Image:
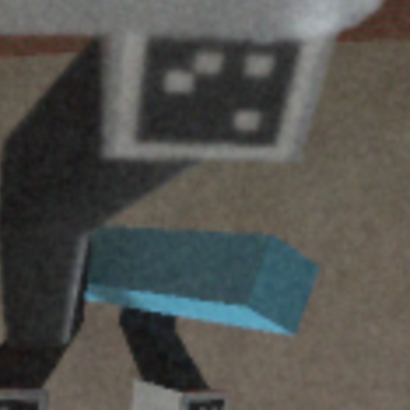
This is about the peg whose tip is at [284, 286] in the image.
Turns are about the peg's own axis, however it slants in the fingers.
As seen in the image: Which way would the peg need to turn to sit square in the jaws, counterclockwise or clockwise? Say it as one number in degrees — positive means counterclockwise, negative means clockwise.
+19
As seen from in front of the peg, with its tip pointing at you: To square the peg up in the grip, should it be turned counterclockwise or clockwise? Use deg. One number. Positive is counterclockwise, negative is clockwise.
+19
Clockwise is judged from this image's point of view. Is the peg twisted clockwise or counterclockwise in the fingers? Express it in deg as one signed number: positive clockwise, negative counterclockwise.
+19
